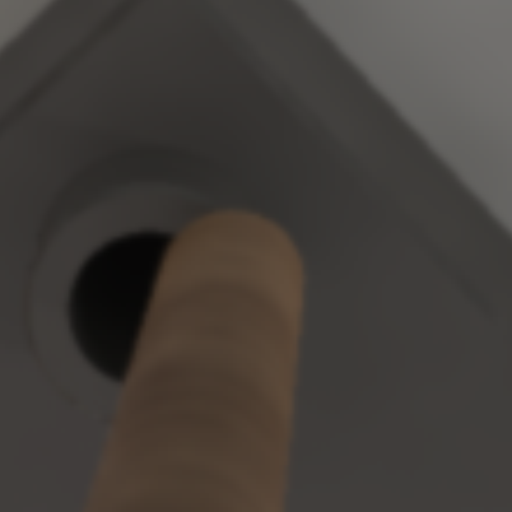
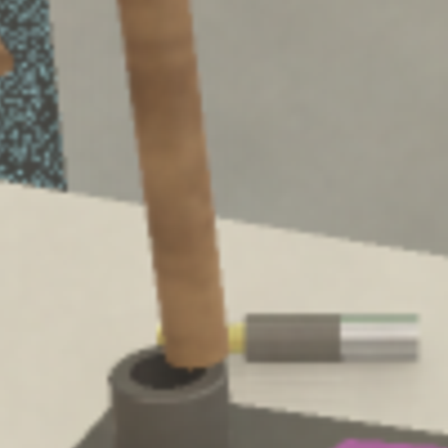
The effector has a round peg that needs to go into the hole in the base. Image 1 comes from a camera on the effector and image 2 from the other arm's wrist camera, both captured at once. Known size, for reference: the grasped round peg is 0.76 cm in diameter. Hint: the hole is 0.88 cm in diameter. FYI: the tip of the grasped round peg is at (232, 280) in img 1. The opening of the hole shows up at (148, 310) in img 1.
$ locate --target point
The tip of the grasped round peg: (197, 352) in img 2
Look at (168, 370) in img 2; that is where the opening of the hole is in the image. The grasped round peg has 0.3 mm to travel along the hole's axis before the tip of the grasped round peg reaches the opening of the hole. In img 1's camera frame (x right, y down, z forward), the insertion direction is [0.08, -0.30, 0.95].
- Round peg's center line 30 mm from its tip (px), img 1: (199, 440)
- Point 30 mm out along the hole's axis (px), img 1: (131, 481)
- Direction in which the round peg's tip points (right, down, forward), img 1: [0.13, -0.29, 0.95]
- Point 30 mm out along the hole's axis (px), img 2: (150, 130)
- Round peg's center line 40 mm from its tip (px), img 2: (157, 30)
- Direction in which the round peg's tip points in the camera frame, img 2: [0.02, 0.89, 0.46]
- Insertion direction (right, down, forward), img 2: [-0.02, 0.90, 0.44]
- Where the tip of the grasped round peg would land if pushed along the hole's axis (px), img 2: (197, 354)
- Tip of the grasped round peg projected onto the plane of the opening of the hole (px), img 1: (232, 278)
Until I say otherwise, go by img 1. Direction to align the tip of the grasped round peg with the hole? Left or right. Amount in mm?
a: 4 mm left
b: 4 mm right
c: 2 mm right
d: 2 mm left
a
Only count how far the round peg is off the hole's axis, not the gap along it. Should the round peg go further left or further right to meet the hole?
left
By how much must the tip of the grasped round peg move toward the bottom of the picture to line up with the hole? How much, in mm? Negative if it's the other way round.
2
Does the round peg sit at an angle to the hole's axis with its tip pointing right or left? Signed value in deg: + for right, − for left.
3
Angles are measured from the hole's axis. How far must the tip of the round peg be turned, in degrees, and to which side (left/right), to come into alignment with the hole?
3 degrees, left
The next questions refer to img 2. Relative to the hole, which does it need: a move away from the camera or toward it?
toward
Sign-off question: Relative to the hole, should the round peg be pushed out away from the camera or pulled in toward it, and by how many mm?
In toward the camera, 3 mm
